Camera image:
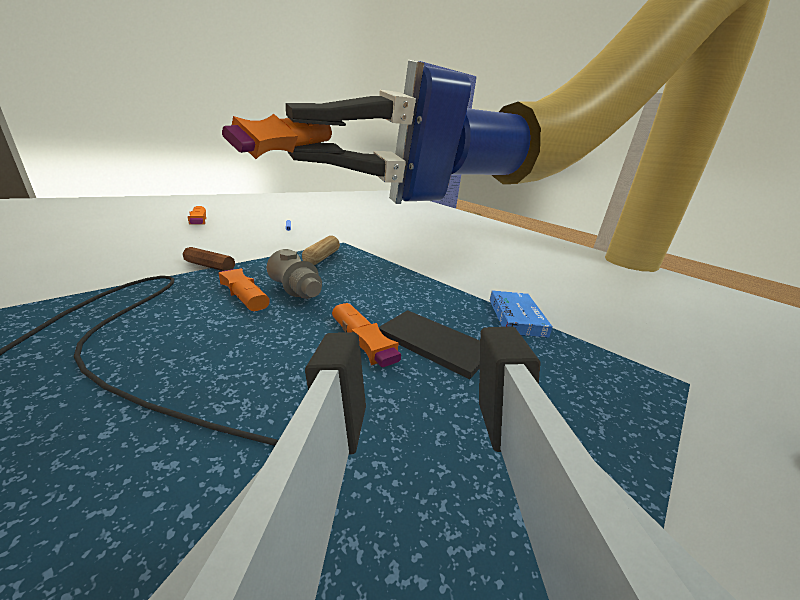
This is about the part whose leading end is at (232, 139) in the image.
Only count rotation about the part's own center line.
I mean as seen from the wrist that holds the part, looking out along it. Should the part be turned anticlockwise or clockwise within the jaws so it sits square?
Clockwise

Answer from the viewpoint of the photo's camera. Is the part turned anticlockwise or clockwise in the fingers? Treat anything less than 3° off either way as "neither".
Clockwise

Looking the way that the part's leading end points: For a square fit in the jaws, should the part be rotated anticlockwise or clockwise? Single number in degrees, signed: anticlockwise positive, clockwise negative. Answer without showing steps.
-23.8

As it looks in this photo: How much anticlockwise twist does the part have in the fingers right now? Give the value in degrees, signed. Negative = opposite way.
-23.8
